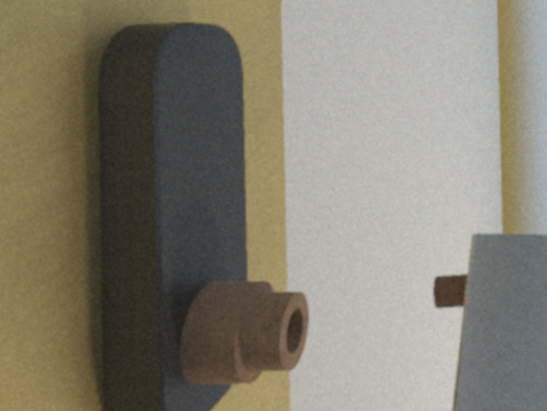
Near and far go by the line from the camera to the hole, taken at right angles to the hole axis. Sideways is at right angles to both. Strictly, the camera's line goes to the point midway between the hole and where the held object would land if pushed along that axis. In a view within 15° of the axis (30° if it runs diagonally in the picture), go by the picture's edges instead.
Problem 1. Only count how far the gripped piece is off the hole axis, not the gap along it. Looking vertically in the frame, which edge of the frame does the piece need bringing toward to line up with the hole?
The bottom edge
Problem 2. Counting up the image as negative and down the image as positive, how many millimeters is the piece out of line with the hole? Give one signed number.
-6.6 mm
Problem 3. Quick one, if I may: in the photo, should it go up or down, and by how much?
Down, 6.6 mm
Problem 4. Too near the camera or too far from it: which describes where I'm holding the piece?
Too far from it.
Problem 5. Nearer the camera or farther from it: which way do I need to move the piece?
Nearer the camera.
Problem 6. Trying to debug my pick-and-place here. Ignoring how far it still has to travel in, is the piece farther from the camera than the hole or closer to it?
Farther
